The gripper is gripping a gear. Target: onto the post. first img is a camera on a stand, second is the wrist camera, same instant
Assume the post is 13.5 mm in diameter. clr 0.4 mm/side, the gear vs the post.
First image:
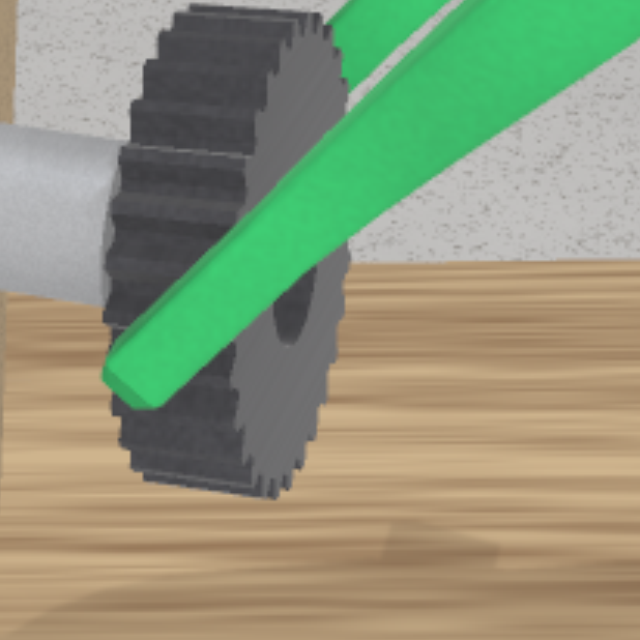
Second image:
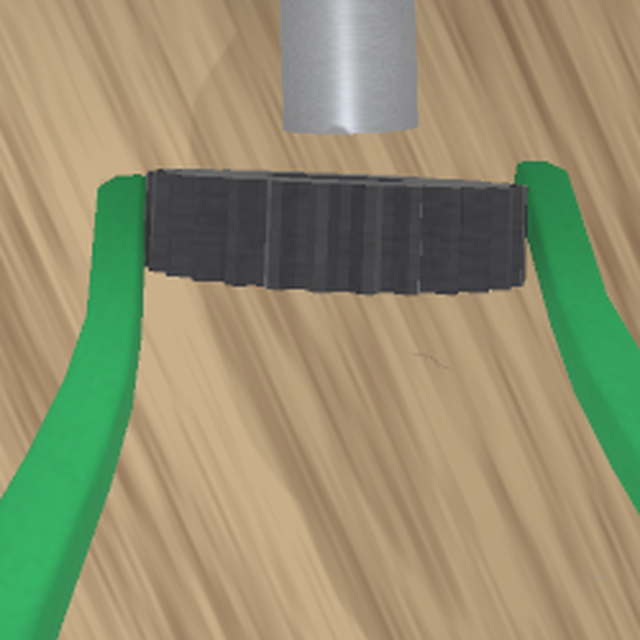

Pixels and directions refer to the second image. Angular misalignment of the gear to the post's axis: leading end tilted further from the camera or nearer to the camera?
further
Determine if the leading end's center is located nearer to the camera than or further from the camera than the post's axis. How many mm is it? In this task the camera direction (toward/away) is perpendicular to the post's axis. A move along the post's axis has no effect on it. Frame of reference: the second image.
0.2 mm nearer
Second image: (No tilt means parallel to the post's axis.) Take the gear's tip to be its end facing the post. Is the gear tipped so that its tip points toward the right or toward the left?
Its tip points toward the right.
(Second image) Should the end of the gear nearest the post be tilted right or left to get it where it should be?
left
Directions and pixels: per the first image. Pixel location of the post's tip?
x=120, y=224
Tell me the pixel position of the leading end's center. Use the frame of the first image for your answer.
x=178, y=242
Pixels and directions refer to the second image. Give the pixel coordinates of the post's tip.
x=350, y=127
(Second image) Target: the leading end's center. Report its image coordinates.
x=335, y=177
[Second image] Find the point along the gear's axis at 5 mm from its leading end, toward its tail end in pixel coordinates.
x=333, y=227
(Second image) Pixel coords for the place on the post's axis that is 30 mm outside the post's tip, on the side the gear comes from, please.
x=358, y=422
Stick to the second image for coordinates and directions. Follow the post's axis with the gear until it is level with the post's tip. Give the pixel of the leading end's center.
x=334, y=128
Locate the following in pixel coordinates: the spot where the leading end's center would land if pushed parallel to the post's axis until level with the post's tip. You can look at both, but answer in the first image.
x=115, y=232
